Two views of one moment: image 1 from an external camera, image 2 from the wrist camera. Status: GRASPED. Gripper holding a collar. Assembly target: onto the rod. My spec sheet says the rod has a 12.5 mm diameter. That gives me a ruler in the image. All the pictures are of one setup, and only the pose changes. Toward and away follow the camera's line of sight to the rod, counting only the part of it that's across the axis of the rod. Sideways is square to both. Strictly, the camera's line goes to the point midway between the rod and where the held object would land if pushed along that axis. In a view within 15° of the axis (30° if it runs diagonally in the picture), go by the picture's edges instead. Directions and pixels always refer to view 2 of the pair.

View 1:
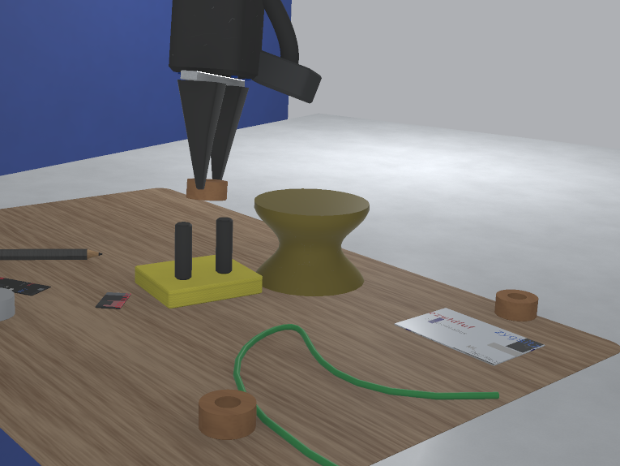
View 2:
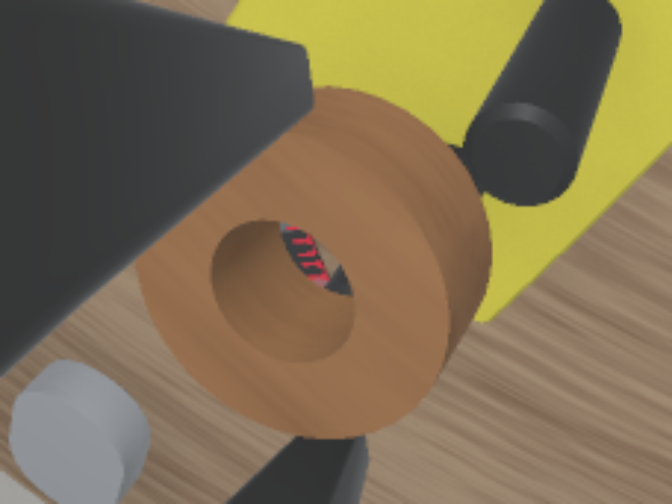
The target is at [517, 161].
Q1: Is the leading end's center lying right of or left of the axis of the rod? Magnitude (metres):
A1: left, 0.011 m
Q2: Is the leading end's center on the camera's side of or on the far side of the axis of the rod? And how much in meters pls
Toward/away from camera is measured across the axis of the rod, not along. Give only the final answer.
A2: far side, 0.009 m
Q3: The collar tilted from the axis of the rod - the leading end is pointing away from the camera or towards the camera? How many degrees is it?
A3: away, 7 degrees
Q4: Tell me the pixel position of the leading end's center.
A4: [343, 233]
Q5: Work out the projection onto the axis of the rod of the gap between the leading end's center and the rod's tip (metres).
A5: 0.014 m

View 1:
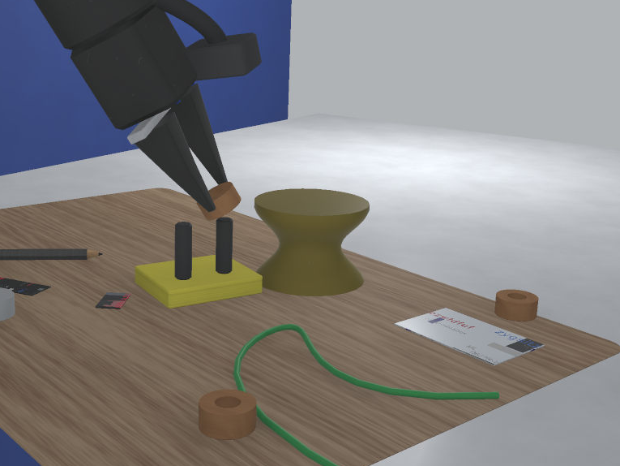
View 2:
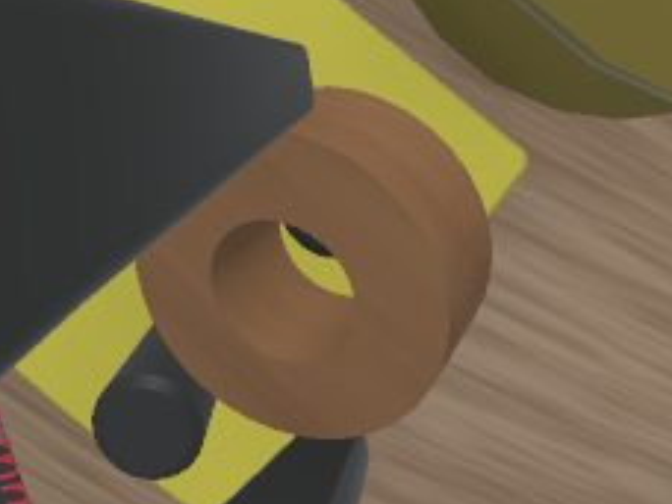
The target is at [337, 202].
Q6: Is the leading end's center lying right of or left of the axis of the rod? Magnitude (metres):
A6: 0.000 m
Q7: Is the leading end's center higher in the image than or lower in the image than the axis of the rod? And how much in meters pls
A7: lower, 0.002 m
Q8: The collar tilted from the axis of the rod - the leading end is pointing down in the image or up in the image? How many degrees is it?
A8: up, 17 degrees
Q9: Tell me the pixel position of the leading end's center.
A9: [343, 233]
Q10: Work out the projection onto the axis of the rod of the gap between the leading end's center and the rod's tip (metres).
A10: 0.008 m

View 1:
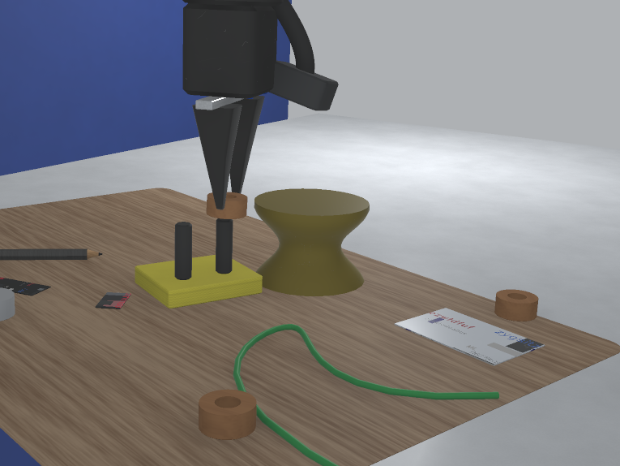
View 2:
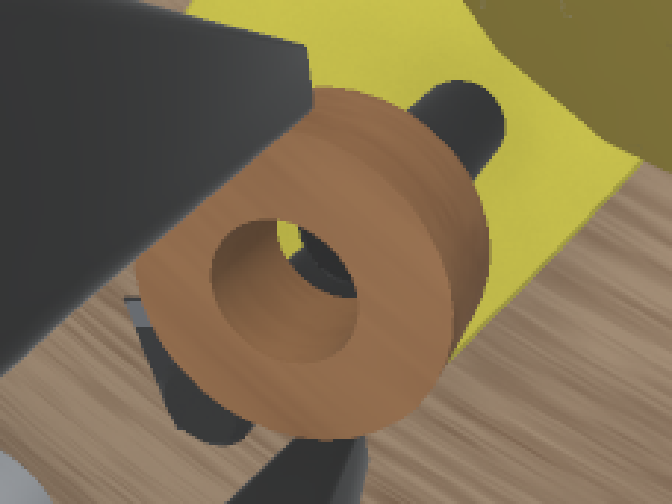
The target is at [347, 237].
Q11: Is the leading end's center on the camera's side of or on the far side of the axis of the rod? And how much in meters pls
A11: camera's side, 0.002 m
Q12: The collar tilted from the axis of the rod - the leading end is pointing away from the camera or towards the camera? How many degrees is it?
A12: away, 2 degrees
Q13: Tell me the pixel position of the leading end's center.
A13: [340, 235]
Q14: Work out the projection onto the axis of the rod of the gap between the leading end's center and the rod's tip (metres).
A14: 0.003 m
